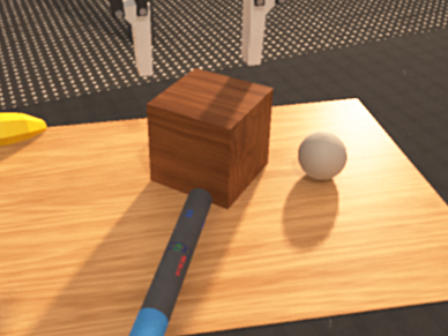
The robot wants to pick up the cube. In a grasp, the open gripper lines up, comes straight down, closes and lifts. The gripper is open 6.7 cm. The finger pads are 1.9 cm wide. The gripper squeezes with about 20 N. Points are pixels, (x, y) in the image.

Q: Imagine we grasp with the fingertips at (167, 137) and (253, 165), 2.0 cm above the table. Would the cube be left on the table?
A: No
